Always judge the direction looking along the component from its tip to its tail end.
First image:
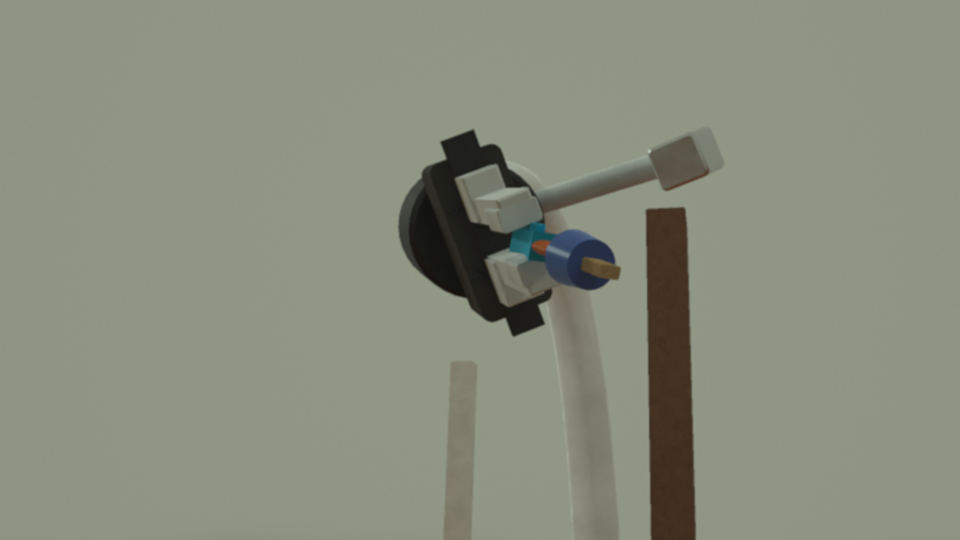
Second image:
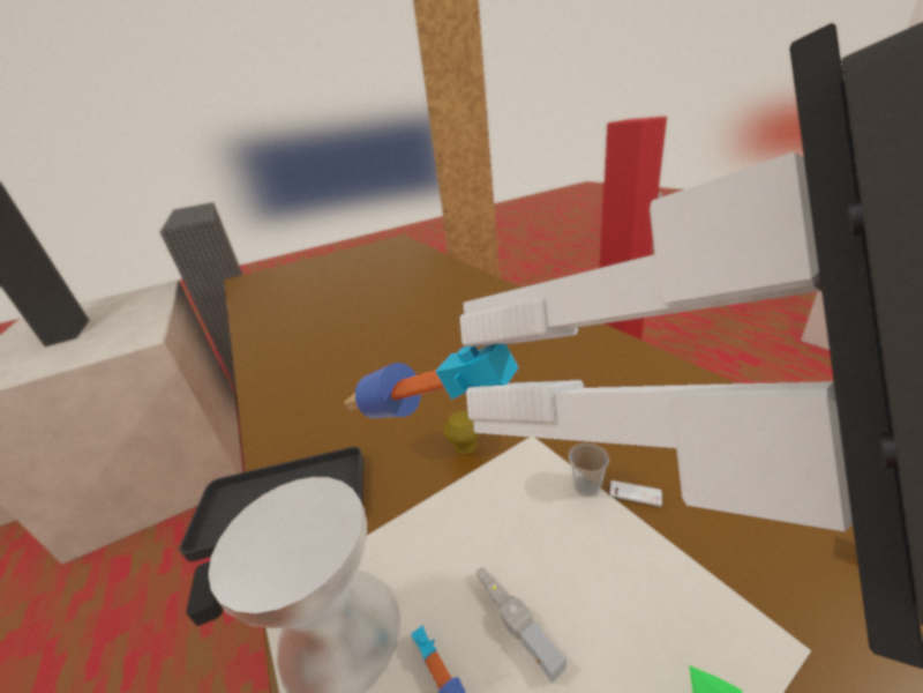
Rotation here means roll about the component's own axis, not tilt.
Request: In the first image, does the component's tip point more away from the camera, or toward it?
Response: toward
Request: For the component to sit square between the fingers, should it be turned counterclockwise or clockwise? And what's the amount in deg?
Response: 29° counterclockwise
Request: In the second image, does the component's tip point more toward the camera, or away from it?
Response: away
